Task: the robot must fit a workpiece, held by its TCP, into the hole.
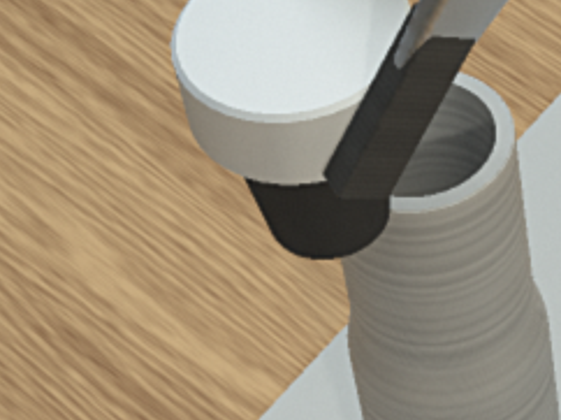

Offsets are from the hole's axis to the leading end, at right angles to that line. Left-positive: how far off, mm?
17.6 mm

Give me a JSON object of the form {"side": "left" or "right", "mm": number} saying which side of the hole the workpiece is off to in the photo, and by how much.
{"side": "left", "mm": 17.6}

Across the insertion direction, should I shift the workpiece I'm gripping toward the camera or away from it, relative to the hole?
I should shift it away from the camera.

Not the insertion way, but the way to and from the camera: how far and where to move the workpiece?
16.4 mm farther from the camera
